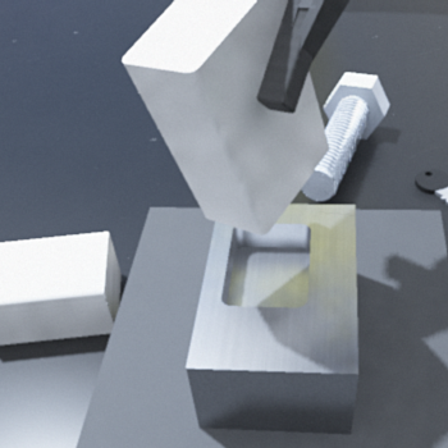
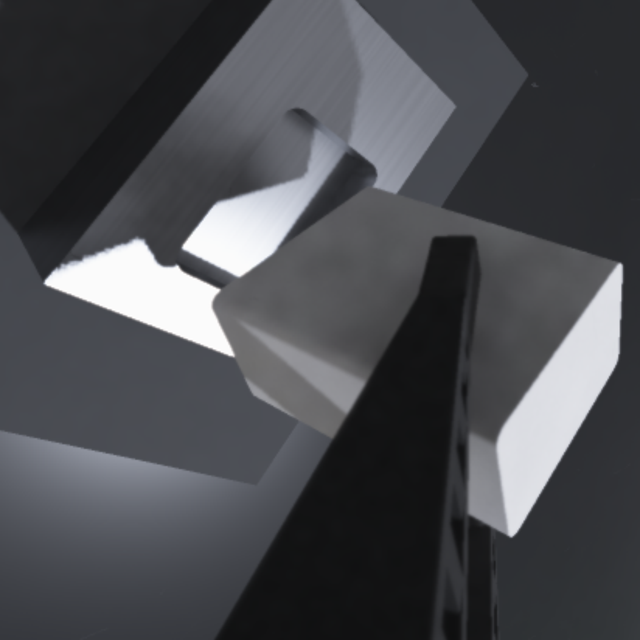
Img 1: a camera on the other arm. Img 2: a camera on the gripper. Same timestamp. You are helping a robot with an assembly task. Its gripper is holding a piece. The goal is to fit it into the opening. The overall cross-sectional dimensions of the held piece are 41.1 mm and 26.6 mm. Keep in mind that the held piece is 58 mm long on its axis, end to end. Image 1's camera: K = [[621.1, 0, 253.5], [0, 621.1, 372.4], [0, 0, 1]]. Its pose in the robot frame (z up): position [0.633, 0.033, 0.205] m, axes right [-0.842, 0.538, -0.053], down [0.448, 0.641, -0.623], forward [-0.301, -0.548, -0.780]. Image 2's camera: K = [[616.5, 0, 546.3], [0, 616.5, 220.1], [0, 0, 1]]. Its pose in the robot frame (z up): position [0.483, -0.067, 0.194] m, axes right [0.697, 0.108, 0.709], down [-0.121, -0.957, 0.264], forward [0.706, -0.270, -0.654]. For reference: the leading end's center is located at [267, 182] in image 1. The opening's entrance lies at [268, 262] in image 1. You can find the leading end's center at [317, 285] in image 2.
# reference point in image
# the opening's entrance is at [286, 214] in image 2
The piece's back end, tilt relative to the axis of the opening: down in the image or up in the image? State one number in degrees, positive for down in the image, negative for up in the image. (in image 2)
5

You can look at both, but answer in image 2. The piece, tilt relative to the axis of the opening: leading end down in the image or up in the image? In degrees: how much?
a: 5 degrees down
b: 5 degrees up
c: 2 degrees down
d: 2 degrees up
b

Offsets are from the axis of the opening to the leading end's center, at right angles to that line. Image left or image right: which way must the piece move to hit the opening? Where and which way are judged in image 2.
Image right

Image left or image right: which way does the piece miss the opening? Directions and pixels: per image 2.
Image left

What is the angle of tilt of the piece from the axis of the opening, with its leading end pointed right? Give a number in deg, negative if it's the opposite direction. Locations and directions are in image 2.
-16

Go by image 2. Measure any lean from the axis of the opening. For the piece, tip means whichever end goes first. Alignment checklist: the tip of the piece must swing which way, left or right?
right

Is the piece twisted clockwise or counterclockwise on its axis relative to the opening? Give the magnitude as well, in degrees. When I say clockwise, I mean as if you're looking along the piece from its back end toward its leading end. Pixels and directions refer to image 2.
clockwise, 31 degrees

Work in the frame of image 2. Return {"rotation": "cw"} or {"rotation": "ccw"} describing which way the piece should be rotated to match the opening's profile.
{"rotation": "ccw"}

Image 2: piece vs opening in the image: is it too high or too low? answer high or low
low

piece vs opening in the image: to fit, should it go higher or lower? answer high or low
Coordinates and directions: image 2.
high
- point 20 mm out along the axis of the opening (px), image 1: [266, 217]
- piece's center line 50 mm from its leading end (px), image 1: [212, 43]
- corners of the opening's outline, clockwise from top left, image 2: [293, 100], [382, 172], [280, 318], [168, 266]
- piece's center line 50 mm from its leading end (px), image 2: [528, 373]
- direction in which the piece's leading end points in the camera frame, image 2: [-0.87, -0.26, 0.41]
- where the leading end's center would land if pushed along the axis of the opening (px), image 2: [263, 246]
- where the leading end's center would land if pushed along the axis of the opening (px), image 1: [270, 246]

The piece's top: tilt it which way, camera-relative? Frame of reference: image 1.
Away from the camera.

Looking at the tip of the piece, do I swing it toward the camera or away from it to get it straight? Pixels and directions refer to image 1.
Toward
